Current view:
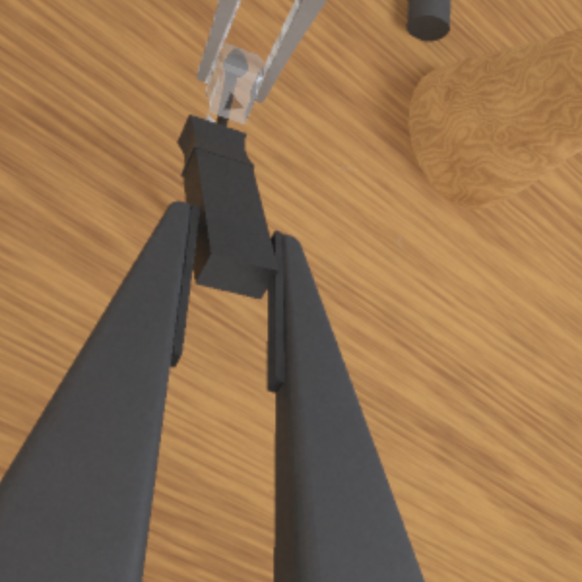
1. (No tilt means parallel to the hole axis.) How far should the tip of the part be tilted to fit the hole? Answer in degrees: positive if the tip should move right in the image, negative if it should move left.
+9°
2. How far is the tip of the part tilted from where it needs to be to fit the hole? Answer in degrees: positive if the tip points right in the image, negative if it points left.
-9°
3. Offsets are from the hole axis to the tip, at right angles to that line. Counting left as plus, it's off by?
6 mm
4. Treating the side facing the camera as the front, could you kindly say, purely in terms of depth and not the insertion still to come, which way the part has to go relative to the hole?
Toward the back
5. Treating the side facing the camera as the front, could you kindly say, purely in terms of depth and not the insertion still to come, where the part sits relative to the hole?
In front of it
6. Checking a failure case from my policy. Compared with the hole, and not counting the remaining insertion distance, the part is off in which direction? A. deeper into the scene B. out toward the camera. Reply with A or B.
B
